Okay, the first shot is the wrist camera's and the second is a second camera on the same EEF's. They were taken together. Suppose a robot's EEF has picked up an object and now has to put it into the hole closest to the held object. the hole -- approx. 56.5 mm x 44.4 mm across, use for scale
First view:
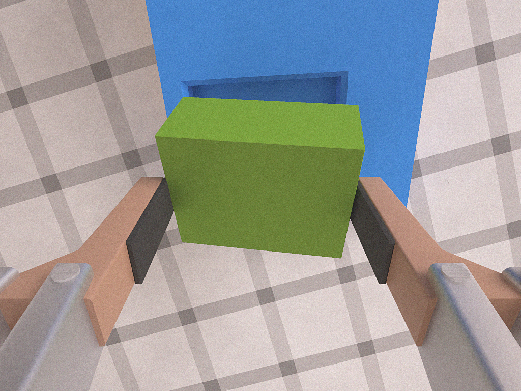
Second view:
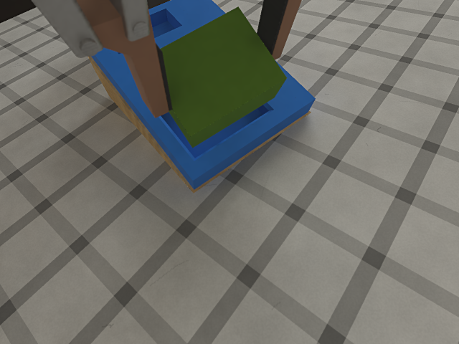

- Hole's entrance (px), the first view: (267, 141)
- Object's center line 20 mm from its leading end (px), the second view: (214, 73)
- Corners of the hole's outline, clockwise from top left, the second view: (151, 103), (225, 63), (269, 109), (194, 156)
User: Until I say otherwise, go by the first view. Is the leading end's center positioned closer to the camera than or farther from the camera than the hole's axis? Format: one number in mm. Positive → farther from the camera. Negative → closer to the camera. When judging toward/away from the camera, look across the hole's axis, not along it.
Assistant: 1
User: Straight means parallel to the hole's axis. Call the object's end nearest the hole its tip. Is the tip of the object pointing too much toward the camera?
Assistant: Yes
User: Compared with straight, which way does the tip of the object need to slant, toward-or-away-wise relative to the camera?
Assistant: Away from the camera
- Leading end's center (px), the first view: (268, 157)
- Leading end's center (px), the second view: (213, 90)
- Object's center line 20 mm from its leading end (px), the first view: (259, 194)
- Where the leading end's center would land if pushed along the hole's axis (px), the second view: (213, 107)
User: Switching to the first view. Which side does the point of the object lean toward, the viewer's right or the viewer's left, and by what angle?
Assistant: The viewer's right, 9°
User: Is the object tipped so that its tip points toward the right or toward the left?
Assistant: Its tip points toward the right.
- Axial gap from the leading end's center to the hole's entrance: 15 mm
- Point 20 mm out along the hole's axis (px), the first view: (268, 159)
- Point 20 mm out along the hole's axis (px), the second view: (212, 83)
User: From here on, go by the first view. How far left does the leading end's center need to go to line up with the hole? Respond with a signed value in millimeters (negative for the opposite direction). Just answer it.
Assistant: 0
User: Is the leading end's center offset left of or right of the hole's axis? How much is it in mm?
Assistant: 0 mm
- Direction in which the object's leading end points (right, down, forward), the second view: [-0.10, 0.12, 0.99]
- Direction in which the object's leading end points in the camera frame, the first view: [0.14, -0.65, 0.75]
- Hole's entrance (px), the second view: (211, 106)
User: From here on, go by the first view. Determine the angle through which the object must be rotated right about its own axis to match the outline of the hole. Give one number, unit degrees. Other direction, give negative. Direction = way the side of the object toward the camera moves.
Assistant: -3
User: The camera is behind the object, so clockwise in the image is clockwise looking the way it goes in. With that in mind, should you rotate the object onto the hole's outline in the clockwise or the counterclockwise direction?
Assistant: Rotate it in the counterclockwise direction.
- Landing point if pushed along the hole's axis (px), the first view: (267, 144)
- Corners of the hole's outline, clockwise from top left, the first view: (186, 86), (342, 77), (337, 188), (203, 195)
